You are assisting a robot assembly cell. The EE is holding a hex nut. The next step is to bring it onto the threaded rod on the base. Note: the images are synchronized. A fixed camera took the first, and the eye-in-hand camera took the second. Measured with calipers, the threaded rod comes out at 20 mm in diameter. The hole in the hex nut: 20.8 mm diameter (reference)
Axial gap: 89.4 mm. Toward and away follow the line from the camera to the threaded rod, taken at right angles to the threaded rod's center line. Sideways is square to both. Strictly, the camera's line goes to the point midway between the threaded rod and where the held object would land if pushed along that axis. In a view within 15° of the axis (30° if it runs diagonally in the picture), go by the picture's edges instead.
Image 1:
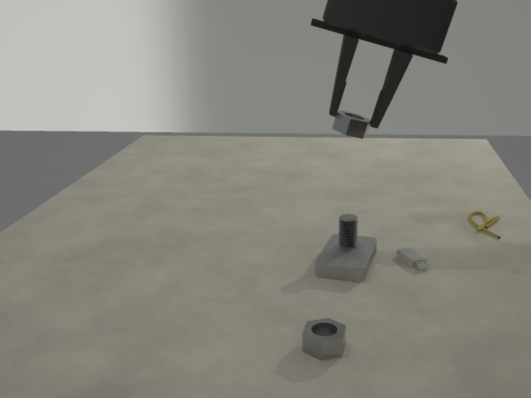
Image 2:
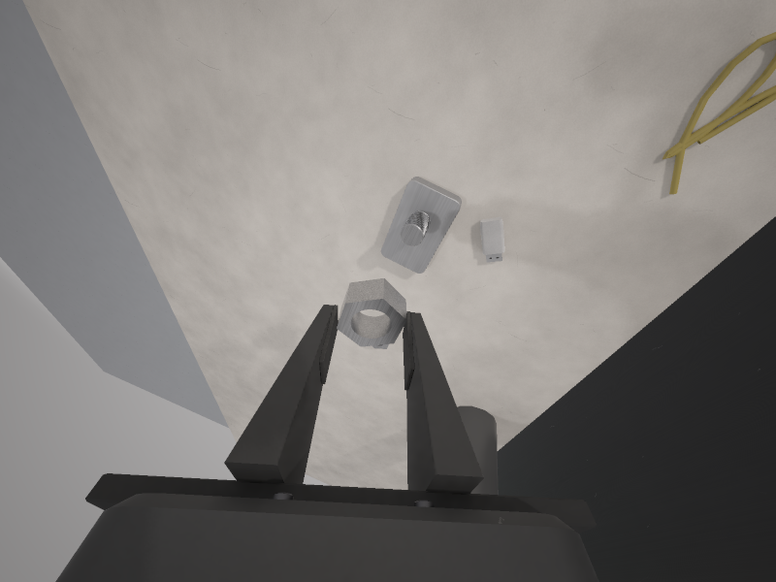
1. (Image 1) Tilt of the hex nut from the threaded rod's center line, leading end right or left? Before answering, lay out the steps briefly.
Leading end at [349, 132]
10 mm back along its center line: [352, 123]
If it were straight, that would be at [349, 122]
The difference has a component of 2.9 px right
At about 1.03 px/mm, that's 2.9 / 1.03 = 2.8 mm
Its rear end leans asin(2.8 / 10) = 16° that way, so its leading end points left
Answer: Left
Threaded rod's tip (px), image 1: [348, 217]
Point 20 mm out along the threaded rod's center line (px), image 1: [348, 198]
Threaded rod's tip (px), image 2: [411, 235]
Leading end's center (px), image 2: [373, 303]
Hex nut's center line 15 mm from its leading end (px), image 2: [371, 321]
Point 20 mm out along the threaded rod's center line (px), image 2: [405, 246]
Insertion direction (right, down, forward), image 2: [0.30, -0.57, 0.76]
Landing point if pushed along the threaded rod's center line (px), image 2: [410, 236]
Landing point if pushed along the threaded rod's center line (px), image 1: [347, 217]
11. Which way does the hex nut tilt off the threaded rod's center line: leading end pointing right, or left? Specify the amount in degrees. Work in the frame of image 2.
Left, 15 degrees
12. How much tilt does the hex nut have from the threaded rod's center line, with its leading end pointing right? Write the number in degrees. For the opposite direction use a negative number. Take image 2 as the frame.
-15
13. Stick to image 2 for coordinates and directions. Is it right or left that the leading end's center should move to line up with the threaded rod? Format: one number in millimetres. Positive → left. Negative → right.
-0.2
